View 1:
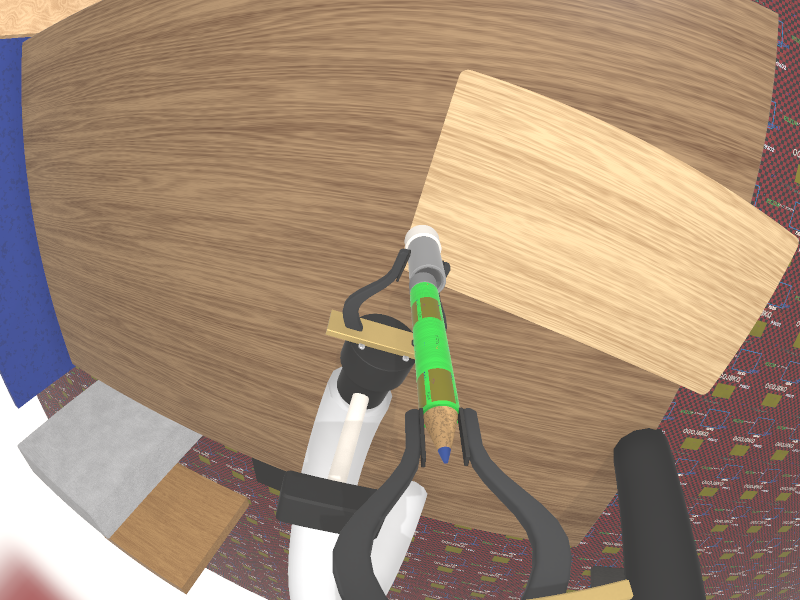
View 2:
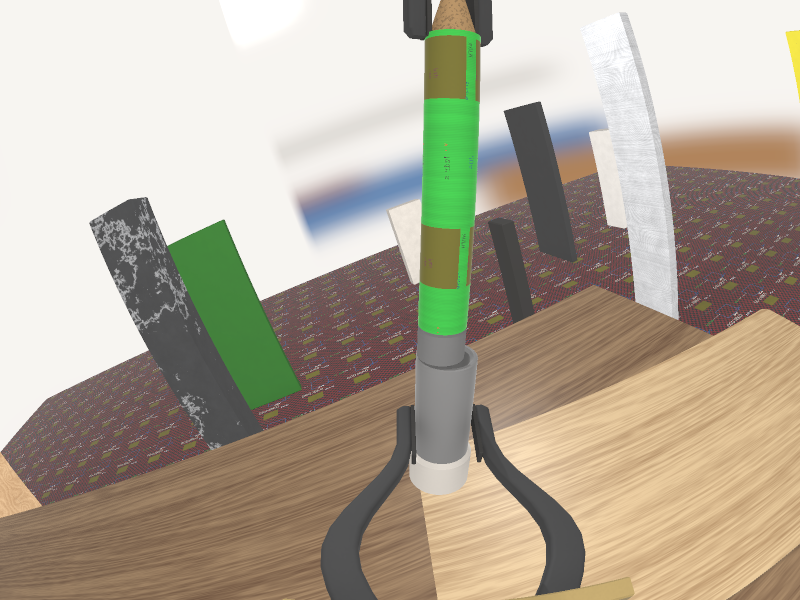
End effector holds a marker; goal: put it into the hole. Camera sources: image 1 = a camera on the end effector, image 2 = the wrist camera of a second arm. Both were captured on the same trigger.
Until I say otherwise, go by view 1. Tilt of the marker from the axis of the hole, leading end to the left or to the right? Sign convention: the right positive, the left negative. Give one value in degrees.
-1

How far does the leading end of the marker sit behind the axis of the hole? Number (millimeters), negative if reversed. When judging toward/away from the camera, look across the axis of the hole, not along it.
1

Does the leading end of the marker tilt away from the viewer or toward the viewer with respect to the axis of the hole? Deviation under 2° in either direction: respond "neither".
neither

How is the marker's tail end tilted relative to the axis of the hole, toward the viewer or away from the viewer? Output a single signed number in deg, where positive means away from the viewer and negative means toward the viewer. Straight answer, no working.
1
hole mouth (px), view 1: (427, 281)
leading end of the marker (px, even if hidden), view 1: (422, 283)
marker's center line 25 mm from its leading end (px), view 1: (425, 307)
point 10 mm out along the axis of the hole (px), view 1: (429, 290)
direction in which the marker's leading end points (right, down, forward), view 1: [-0.02, -0.54, 0.84]
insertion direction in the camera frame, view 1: [-0.01, -0.53, 0.85]
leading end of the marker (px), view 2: (440, 356)
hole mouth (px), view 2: (447, 354)
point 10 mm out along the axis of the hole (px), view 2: (448, 328)
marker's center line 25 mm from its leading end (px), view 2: (444, 286)
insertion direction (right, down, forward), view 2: [0.00, 0.93, 0.37]
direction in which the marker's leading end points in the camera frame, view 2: [-0.01, 0.93, 0.37]
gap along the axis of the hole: 0 mm
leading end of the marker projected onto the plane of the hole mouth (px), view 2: (440, 358)
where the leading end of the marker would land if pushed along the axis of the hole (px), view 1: (422, 283)

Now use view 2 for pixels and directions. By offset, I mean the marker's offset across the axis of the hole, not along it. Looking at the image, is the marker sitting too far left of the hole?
Yes
